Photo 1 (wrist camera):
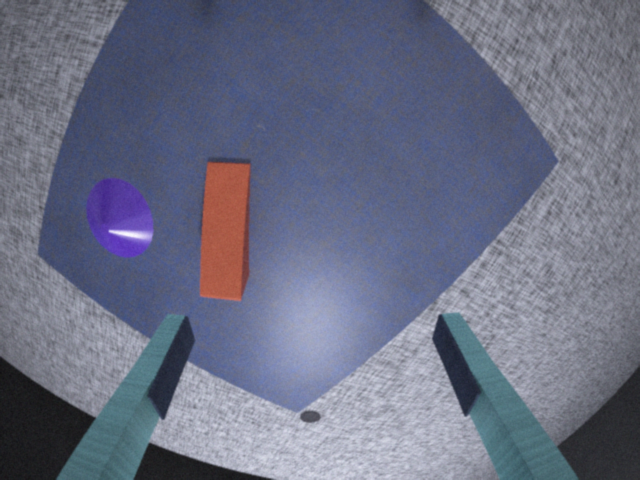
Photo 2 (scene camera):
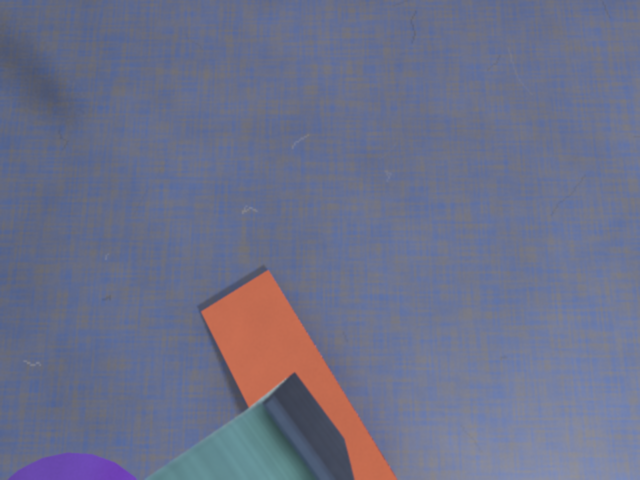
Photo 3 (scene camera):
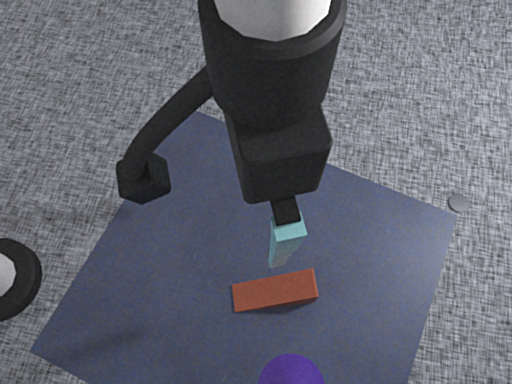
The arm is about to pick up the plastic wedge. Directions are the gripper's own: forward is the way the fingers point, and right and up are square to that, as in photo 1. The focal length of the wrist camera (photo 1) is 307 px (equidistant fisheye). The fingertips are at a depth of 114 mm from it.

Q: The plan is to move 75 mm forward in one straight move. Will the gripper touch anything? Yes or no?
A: No
